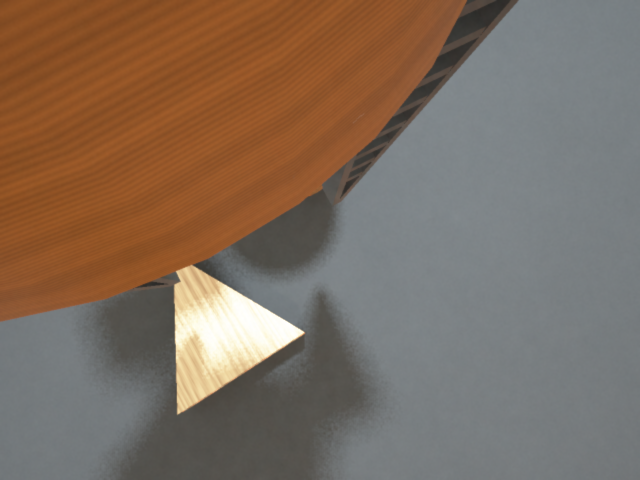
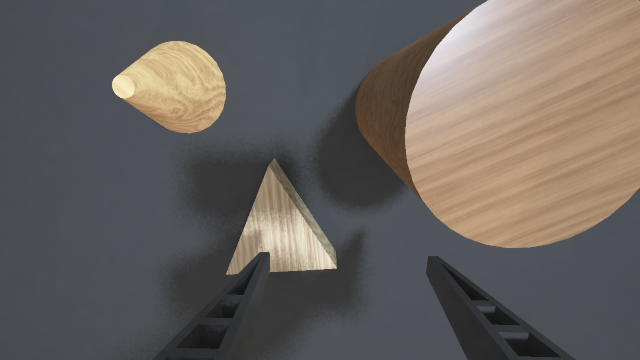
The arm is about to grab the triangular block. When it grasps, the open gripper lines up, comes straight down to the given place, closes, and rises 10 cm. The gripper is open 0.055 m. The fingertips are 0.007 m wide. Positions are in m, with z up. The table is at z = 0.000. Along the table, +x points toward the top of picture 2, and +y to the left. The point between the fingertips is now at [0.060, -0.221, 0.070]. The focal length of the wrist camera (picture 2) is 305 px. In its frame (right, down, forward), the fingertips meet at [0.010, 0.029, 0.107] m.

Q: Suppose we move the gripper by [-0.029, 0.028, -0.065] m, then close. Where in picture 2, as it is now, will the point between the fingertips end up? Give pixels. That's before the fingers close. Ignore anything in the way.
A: [290, 246]

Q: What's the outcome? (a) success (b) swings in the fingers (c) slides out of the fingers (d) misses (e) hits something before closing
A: e

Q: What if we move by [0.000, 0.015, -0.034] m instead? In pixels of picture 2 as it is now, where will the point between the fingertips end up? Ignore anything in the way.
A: [309, 223]

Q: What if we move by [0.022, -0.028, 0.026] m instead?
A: [472, 238]

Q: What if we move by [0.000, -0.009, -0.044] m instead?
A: [359, 214]

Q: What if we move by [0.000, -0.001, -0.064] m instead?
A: [341, 200]

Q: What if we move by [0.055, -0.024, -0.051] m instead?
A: [394, 97]

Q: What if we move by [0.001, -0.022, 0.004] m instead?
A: [413, 268]
